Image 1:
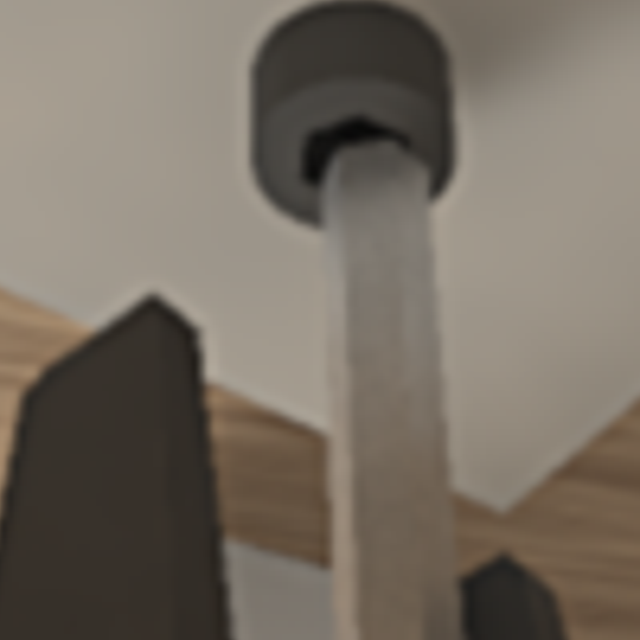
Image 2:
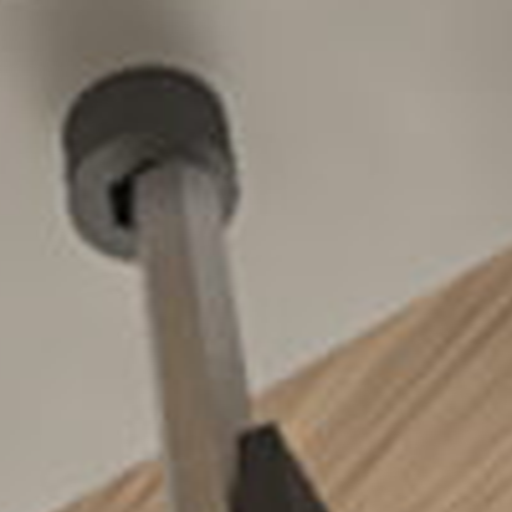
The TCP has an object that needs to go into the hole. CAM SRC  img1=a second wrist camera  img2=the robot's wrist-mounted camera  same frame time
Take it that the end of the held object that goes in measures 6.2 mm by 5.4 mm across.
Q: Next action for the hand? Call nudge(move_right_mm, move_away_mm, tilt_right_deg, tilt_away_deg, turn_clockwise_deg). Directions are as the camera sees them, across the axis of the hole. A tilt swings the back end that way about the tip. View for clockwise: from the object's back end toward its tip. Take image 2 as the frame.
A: nudge(-1.5, 0.7, 0, 0, -13)
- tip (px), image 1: (374, 174)
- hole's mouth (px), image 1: (354, 159)
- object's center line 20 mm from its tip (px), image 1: (387, 433)
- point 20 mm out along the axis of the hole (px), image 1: (365, 418)
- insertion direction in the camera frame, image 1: [0.02, -0.74, 0.68]
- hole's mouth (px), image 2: (153, 199)
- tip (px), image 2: (173, 190)
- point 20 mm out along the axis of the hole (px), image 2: (178, 405)
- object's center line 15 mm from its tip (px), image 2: (193, 340)
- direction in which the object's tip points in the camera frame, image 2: [-0.02, -0.74, 0.68]
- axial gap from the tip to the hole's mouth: 0.2 mm
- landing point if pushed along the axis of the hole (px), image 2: (173, 188)
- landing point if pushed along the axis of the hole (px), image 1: (374, 172)
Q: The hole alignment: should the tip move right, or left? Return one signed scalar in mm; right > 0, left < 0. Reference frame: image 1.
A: -1.1
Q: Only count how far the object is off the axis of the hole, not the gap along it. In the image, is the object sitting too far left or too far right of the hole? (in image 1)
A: Right
